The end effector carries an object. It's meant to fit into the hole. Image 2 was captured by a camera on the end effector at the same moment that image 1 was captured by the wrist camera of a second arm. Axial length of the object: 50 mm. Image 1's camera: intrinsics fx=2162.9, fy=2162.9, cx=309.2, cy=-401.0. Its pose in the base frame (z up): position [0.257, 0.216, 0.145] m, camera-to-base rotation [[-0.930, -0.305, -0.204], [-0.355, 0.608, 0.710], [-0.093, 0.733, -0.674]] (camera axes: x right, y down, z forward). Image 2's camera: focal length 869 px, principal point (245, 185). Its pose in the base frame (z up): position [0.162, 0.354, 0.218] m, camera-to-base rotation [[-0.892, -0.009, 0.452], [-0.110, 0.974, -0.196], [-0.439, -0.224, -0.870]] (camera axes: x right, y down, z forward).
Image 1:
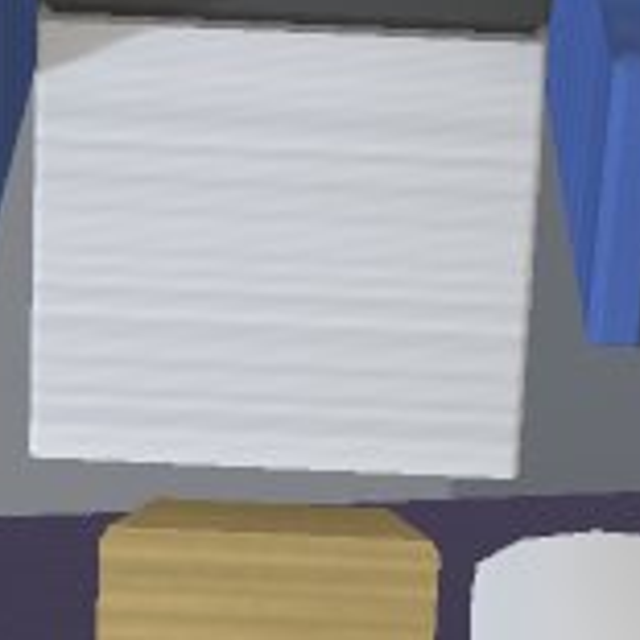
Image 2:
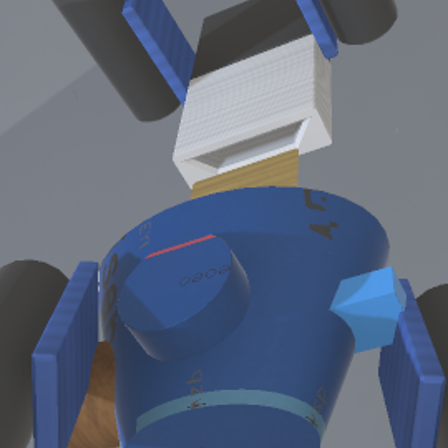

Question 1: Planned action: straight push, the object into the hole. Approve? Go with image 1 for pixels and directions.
Yes. It's lined up and straight, so slide it straight in.
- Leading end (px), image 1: (270, 518)
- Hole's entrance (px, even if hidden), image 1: (275, 425)
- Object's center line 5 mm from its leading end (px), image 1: (267, 602)
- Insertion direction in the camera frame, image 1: [0.04, -0.98, -0.22]
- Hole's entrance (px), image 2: (251, 151)
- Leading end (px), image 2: (248, 171)
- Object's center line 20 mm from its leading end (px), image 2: (239, 262)
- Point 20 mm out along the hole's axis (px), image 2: (242, 235)
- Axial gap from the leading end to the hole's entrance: 5 mm
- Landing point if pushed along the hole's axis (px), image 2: (250, 150)
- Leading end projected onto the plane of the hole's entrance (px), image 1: (275, 426)
